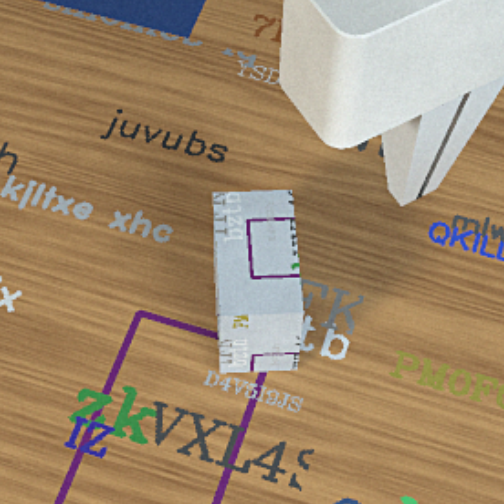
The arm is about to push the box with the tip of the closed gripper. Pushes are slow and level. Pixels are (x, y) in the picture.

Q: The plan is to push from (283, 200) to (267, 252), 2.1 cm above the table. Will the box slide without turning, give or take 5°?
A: Yes.
